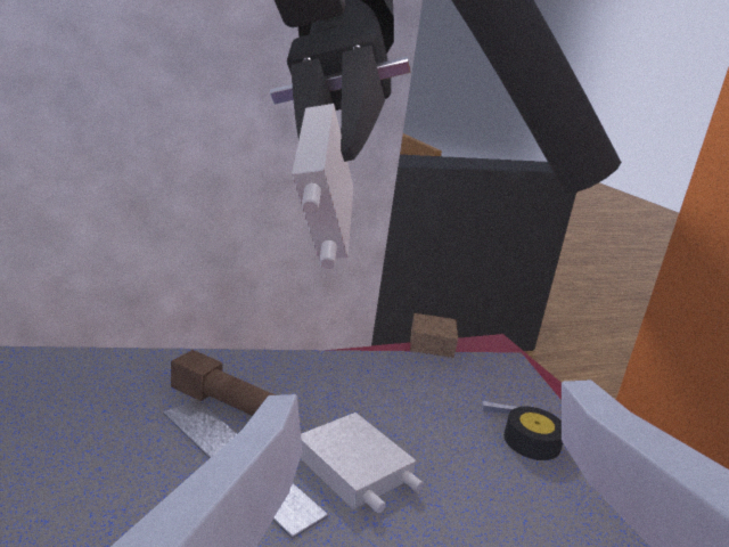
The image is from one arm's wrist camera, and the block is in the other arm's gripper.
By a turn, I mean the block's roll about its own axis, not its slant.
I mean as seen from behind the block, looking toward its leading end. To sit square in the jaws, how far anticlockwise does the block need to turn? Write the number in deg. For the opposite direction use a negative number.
-4
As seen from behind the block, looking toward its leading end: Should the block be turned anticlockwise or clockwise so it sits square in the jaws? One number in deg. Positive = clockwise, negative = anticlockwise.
4
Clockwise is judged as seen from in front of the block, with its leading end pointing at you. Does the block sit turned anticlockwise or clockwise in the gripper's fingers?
clockwise
